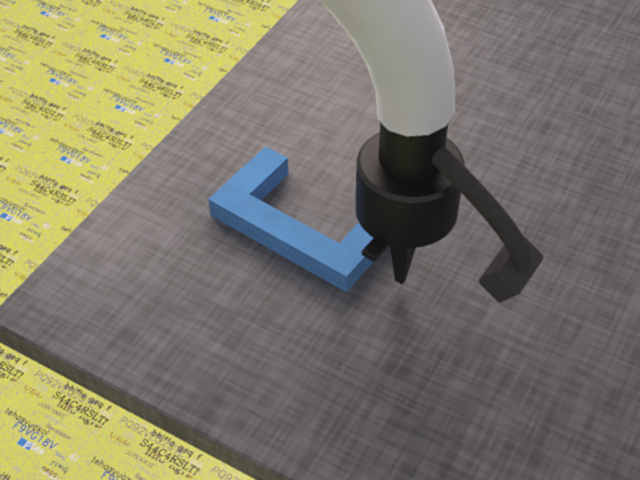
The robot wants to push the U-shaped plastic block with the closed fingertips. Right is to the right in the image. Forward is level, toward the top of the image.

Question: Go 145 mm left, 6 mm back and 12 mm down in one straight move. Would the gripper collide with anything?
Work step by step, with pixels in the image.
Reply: Path of the gripper's tip: (400, 281) to (219, 297)
Height above the table: 6 mm to -6 mm
After 34 mm, a finger hits the U-shaped plastic block at (352, 269).
Answer: Yes
